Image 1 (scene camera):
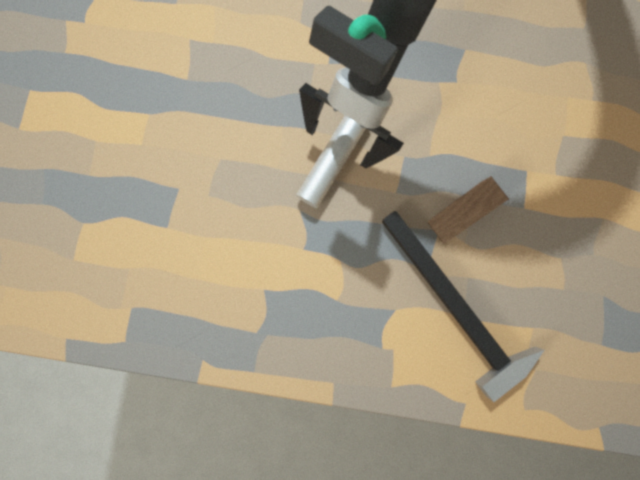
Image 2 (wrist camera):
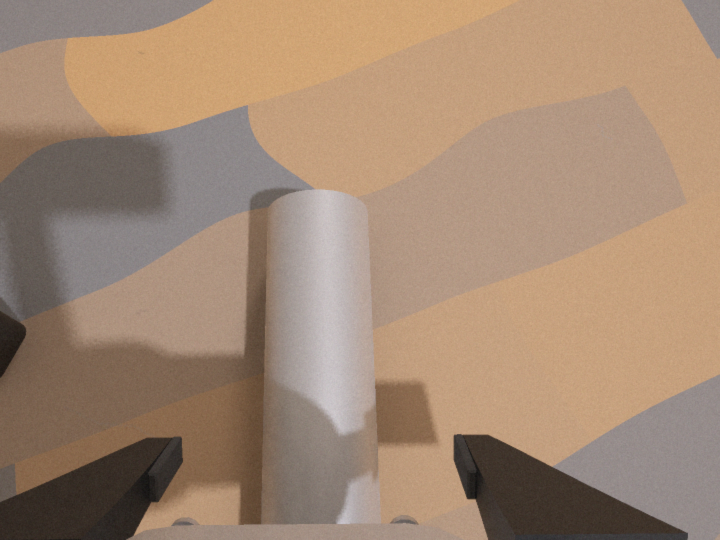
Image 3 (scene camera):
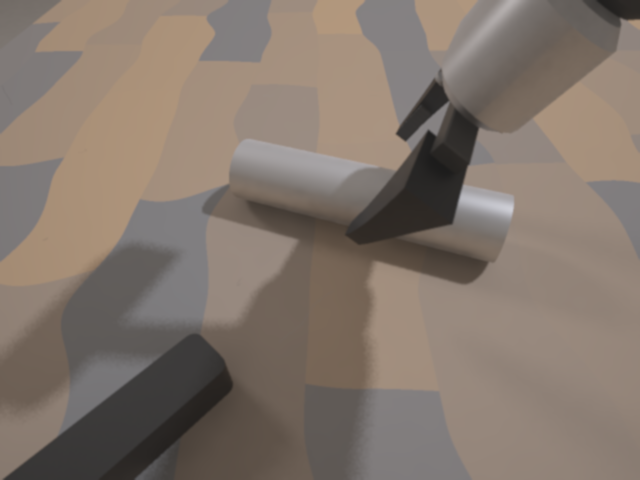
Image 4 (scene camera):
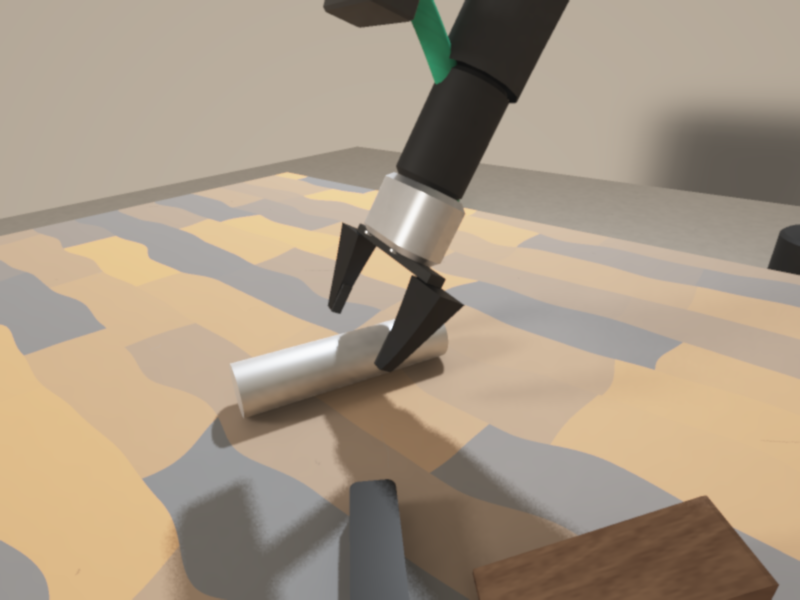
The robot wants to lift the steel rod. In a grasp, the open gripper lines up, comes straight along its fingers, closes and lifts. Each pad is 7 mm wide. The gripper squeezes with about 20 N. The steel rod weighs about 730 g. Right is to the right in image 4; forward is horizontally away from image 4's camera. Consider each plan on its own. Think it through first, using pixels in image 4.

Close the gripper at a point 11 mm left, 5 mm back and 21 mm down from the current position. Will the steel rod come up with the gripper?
Open fingertips: (321, 345) and (359, 401)
Their height above the table: 8 mm
Way in: clear.
The fingers overlap it by 28 mm from their tips.
Width at the pads: 30 mm
Once gripped, the pads press on it head-on.
Weight: about 730 g
Center of mass: (344, 359)
The pads can hold that.
Answer: Yes.

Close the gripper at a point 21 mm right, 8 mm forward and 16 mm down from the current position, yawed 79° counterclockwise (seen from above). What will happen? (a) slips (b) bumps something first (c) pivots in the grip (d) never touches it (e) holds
Open fingertips: (337, 360) and (441, 343)
Their height above the table: 13 mm
Way in: a finger hits the steel rod at (439, 317).
Answer: b

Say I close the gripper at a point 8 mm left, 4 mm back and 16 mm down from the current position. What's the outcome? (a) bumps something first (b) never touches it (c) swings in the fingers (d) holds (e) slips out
Open fingertips: (325, 338) and (365, 393)
Their height above the table: 13 mm
Way in: clear.
The fingers overlap it by 23 mm from their tips.
Width at the pads: 30 mm
Once gripped, the pads press on it head-on.
Weight: about 730 g
Center of mass: (344, 359)
The pads can hold that.
Answer: d

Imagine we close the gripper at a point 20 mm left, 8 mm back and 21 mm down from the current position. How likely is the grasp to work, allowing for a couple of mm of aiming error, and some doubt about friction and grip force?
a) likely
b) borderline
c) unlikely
Open fingertips: (305, 347) and (341, 404)
Their height above the table: 8 mm
Way in: clear.
The fingers overlap it by 28 mm from their tips.
Width at the pads: 30 mm
Once gripped, the pads press on it head-on.
Weight: about 730 g
Center of mass: (344, 359)
The pads can hold that.
Answer: a

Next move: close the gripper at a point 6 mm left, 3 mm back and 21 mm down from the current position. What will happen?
Open fingertips: (329, 343) and (369, 399)
Their height above the table: 8 mm
Way in: clear.
The fingers overlap it by 28 mm from their tips.
Width at the pads: 30 mm
Once gripped, the pads press on it head-on.
Weight: about 730 g
Center of mass: (344, 359)
The pads can hold that.
Answer: It's held firmly, and lifts cleanly.

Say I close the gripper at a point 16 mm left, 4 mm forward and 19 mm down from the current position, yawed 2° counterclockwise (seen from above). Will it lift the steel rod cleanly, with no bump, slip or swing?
Open fingertips: (312, 336) and (353, 389)
Their height above the table: 10 mm
Way in: clear.
The fingers overlap it by 26 mm from their tips.
Width at the pads: 30 mm
Once gripped, the pads press on it head-on.
Weight: about 730 g
Center of mass: (344, 359)
The pads can hold that.
Answer: Yes
